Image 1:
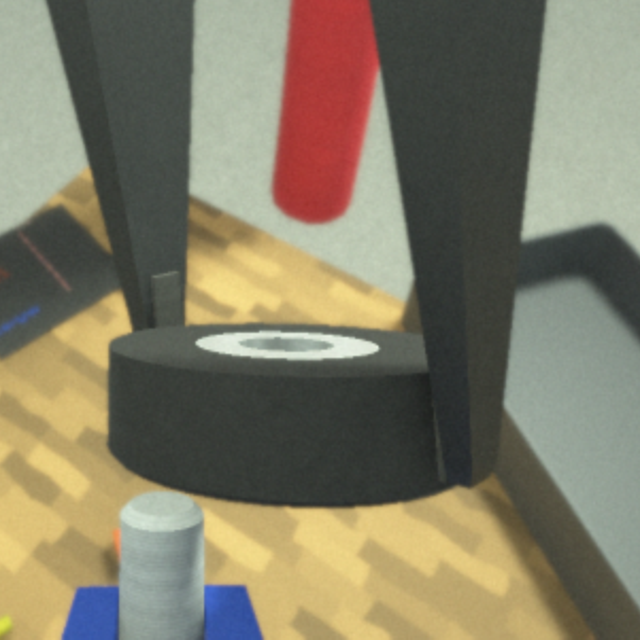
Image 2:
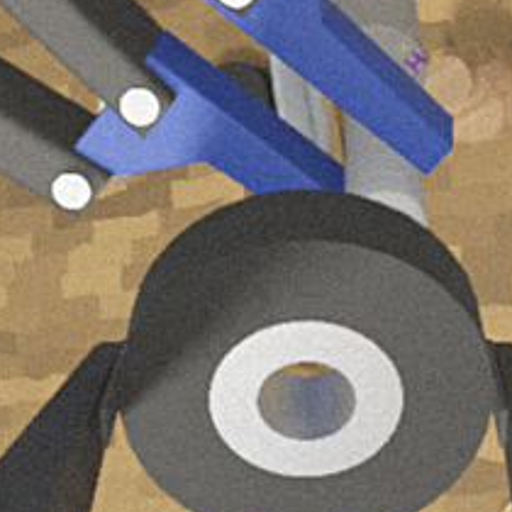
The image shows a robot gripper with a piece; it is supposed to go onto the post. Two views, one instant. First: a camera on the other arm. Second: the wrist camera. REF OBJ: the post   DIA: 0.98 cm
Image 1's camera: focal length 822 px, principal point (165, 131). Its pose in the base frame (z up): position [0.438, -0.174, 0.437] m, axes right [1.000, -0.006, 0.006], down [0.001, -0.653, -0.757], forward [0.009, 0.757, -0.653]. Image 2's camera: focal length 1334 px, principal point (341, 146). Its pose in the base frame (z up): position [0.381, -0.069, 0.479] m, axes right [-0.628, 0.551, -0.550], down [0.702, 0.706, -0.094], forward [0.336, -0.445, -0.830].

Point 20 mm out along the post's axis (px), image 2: (392, 324)

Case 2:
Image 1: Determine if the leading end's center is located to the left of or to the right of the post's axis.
Right

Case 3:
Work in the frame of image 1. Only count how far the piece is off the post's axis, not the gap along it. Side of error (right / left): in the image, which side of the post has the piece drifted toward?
Right
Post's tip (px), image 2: (386, 232)
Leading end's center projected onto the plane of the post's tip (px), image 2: (307, 309)
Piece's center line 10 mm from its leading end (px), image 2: (306, 390)
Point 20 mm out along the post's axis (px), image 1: (162, 329)
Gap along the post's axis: 6 mm

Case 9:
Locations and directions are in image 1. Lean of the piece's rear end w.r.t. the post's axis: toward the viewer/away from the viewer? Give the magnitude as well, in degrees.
Away, 2°

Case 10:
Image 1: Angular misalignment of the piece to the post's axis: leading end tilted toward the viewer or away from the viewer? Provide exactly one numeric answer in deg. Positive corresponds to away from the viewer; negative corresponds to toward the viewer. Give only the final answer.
-2
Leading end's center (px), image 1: (287, 449)
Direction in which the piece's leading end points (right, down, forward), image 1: [-0.01, 0.99, -0.11]
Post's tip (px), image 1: (162, 503)
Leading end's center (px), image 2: (306, 338)
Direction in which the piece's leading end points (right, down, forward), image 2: [-0.03, -0.46, 0.89]
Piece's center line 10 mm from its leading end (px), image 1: (286, 361)
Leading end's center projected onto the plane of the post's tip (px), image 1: (287, 504)

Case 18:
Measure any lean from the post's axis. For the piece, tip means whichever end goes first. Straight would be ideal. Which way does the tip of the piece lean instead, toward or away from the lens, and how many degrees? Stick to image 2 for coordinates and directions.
Toward the lens, 2°

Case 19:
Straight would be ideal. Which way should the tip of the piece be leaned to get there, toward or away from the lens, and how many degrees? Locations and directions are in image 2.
Away from the lens, 2°
